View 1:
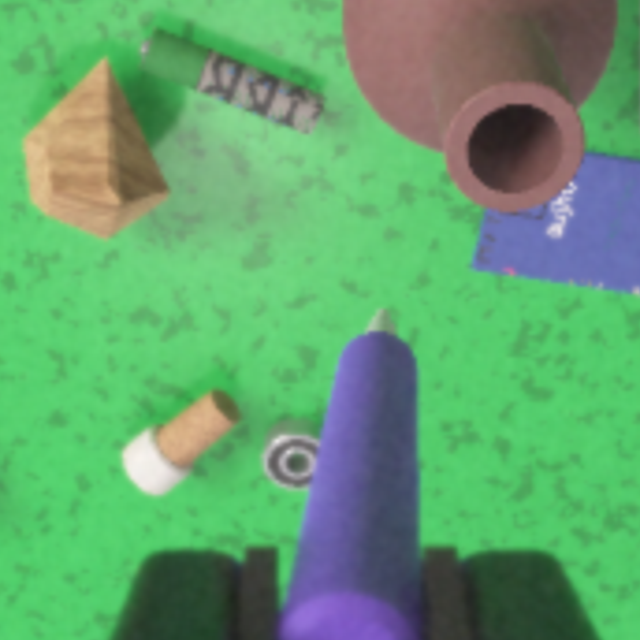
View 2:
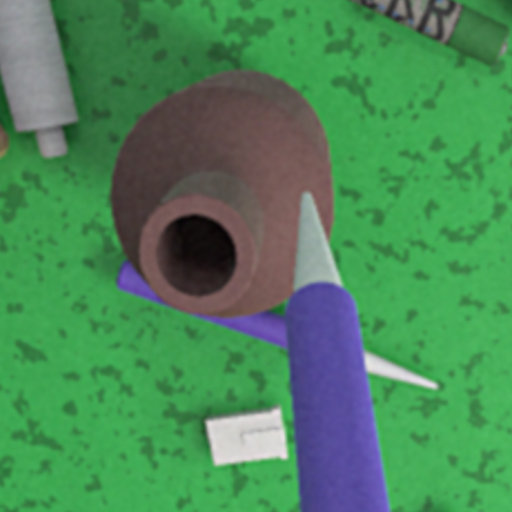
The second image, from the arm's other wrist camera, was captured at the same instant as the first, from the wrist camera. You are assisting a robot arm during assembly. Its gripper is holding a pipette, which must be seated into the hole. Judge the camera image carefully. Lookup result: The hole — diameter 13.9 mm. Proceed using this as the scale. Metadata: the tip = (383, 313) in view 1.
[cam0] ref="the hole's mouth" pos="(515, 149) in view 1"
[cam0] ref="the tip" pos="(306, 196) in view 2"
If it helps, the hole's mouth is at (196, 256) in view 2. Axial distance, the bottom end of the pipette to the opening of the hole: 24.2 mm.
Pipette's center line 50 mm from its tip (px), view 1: (372, 421)
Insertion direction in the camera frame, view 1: [0.02, -0.55, 0.83]
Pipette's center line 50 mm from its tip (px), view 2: (332, 412)
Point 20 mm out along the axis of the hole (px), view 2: (182, 282)
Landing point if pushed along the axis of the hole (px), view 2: (308, 174)
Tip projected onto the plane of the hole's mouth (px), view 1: (377, 230)
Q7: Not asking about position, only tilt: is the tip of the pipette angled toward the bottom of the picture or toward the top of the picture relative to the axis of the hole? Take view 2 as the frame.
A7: Up
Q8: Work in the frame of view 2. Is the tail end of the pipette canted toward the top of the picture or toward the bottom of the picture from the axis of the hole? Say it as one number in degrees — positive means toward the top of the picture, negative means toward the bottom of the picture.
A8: -18.8
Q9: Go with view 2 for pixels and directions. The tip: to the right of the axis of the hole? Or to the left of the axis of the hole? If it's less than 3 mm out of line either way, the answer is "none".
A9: Right
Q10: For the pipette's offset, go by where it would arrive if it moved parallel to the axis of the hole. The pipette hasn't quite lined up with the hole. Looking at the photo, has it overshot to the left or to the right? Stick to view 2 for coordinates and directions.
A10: It has overshot to the right.
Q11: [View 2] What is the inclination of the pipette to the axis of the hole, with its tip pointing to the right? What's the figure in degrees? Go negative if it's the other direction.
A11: -3.7
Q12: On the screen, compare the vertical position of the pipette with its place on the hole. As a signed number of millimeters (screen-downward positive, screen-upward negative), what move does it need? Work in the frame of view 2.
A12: +13.1 mm
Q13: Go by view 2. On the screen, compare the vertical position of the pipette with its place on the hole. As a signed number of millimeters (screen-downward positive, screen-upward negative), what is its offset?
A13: -13.1 mm
